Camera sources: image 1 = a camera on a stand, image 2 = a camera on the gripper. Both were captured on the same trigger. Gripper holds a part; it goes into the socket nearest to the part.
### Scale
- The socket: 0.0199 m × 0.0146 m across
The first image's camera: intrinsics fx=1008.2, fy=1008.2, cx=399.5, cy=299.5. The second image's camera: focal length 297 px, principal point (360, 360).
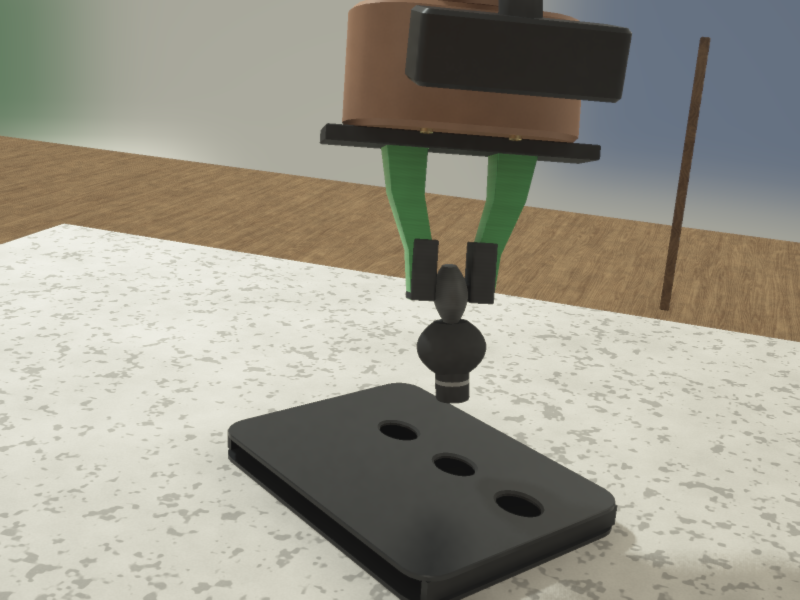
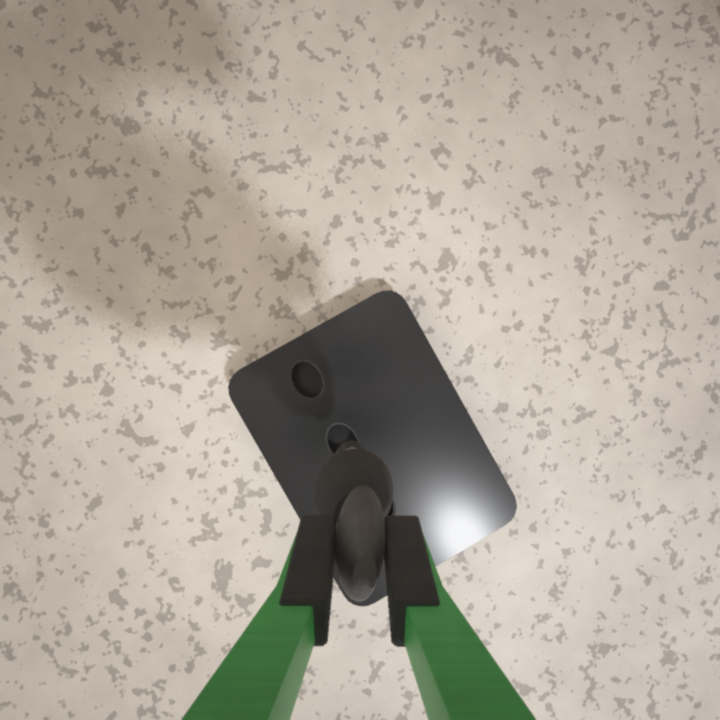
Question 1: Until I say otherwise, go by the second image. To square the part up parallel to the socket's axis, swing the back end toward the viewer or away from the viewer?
toward

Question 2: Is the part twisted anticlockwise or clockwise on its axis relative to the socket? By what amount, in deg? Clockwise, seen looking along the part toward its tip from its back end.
34° clockwise

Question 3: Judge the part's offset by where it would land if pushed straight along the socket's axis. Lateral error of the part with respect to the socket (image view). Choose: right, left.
Right

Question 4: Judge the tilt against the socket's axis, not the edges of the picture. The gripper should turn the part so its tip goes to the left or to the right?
So the tip goes to the right.

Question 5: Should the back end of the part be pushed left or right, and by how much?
Left, 4°

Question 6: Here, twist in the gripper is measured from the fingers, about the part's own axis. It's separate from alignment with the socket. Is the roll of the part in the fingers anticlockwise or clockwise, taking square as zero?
clockwise

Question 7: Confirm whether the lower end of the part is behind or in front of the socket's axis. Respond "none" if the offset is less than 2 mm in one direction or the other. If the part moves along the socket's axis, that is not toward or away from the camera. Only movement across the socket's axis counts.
none

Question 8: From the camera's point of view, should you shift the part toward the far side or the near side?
The far side
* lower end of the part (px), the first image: (452, 398)
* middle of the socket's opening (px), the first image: (454, 464)
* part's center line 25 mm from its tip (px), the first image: (451, 336)
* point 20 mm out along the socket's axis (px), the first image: (458, 419)
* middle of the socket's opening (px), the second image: (342, 442)
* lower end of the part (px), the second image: (349, 460)
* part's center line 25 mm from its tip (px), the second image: (354, 500)
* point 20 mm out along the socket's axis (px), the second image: (341, 455)
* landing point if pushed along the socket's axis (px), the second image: (349, 440)
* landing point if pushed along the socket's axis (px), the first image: (446, 465)
